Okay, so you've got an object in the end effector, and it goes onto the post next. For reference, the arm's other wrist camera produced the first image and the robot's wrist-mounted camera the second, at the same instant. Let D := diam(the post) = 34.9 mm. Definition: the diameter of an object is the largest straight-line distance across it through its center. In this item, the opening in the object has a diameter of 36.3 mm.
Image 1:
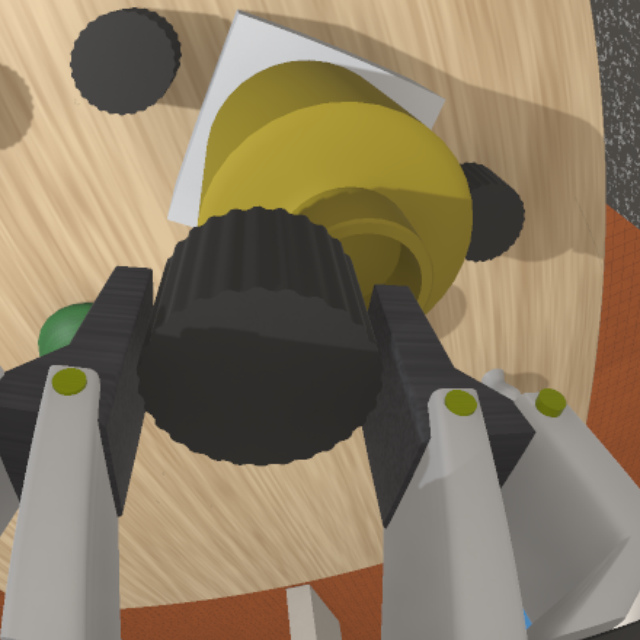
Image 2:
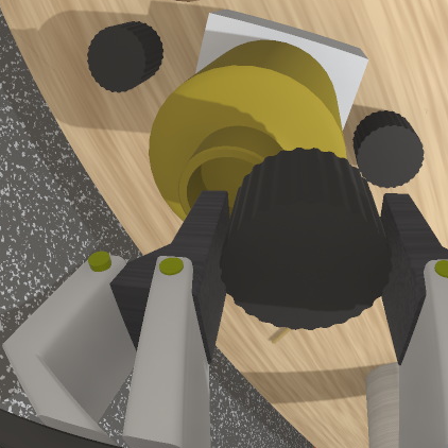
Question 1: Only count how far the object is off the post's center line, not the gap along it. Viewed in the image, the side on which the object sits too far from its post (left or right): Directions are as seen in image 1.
Left
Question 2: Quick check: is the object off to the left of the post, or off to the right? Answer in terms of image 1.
It's off to the left.
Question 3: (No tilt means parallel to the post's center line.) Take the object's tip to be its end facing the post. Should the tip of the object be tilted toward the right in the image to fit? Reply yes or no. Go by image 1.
no
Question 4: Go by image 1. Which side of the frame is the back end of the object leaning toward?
Left
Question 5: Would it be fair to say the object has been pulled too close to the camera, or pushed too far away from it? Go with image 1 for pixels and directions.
pulled
